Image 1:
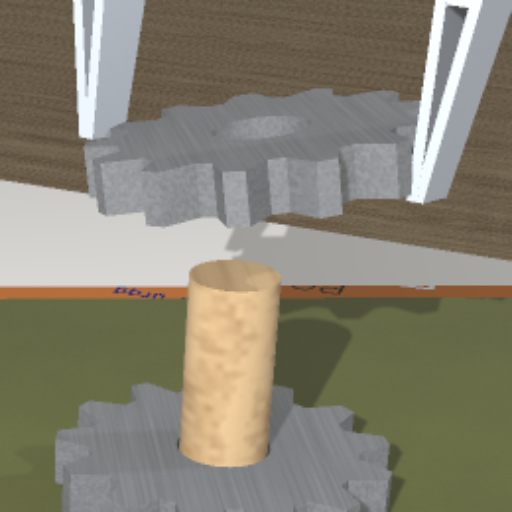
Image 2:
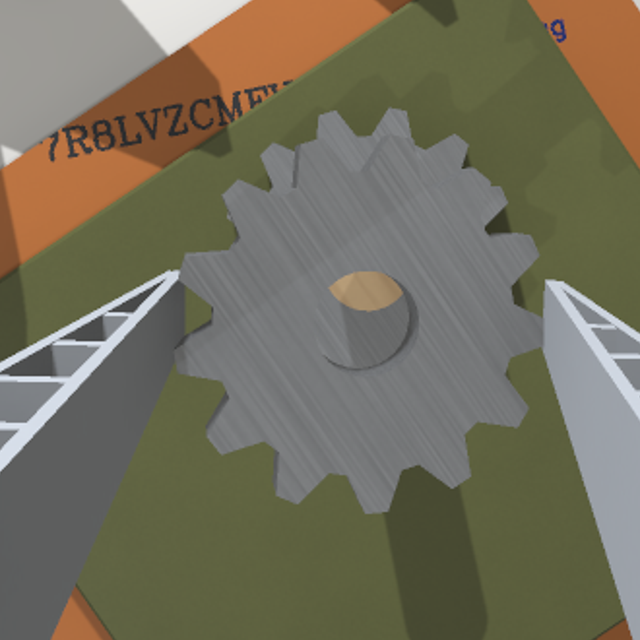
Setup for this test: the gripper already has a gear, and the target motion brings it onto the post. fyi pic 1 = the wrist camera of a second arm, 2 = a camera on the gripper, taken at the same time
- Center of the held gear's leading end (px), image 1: [265, 178]
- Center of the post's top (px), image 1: [235, 275]
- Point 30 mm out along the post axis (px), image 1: [248, 80]
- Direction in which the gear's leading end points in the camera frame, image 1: [0.13, 0.93, 0.36]
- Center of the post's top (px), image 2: [367, 266]
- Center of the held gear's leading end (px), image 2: [359, 317]
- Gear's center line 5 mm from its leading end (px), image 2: [363, 321]
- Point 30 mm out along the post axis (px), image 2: [364, 285]
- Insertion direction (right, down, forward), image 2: [-0.02, -0.03, 1.00]
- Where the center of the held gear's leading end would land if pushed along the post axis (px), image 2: [360, 307]
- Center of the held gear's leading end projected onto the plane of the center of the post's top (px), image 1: [258, 264]

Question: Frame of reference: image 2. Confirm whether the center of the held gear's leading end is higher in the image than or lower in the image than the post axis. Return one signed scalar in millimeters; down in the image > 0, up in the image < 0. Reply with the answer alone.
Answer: 6.3

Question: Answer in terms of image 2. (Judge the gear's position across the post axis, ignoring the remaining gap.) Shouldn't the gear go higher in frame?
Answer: Yes

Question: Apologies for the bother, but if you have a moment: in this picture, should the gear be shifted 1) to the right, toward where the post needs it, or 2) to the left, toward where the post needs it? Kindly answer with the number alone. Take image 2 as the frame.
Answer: 1

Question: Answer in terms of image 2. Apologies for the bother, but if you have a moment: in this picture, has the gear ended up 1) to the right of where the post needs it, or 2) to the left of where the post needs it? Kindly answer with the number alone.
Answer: 2

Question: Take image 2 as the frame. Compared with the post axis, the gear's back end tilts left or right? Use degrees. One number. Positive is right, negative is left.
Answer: 9.3

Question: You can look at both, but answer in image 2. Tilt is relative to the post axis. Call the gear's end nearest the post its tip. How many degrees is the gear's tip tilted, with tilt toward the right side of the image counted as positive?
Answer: -9.3°

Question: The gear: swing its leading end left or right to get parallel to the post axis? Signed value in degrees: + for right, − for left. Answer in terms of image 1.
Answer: -8.7

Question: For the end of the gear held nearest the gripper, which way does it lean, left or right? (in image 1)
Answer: left
